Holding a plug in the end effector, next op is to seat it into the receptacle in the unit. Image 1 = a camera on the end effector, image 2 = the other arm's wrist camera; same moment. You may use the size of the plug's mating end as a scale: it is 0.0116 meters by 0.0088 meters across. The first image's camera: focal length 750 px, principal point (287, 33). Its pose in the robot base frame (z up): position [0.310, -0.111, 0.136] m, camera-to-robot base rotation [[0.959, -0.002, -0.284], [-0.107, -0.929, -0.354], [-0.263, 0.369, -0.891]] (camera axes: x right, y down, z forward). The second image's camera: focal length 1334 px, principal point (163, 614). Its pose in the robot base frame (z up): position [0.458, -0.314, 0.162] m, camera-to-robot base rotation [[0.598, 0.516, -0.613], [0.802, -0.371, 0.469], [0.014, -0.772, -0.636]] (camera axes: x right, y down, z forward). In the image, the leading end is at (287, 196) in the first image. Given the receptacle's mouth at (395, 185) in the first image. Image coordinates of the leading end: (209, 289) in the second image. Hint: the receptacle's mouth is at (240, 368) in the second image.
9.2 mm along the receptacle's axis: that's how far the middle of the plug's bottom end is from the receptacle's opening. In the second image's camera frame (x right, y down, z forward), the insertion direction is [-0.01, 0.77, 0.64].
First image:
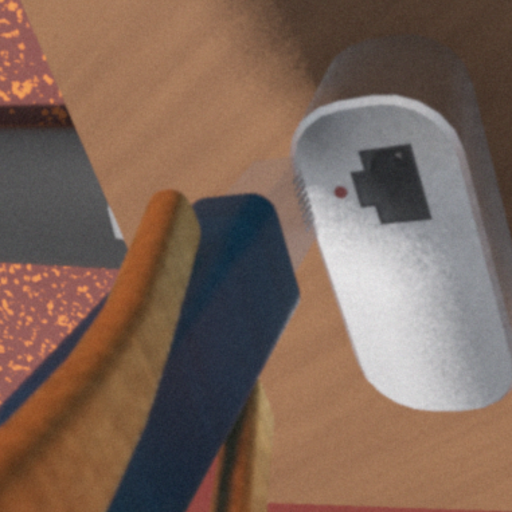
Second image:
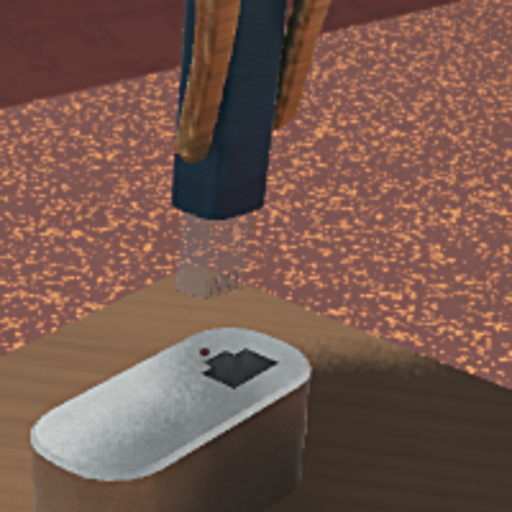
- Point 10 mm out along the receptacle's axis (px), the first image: (385, 226)
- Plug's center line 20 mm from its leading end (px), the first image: (229, 275)
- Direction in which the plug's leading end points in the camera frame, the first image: [0.33, -0.26, 0.91]
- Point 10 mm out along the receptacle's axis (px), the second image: (243, 318)
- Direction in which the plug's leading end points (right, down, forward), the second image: [-0.07, 0.84, 0.54]
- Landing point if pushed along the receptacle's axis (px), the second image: (208, 334)
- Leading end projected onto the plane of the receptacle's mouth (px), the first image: (303, 161)
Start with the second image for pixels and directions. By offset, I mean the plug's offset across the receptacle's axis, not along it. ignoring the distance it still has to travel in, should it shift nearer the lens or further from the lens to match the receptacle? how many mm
nearer the lens, 13 mm
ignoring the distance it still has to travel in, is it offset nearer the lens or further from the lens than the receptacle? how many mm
further from the lens, 13 mm
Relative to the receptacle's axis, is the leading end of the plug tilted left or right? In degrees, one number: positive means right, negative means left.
-3
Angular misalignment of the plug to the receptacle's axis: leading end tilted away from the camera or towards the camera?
Towards
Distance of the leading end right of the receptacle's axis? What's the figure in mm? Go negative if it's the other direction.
-6
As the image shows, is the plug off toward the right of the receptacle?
No
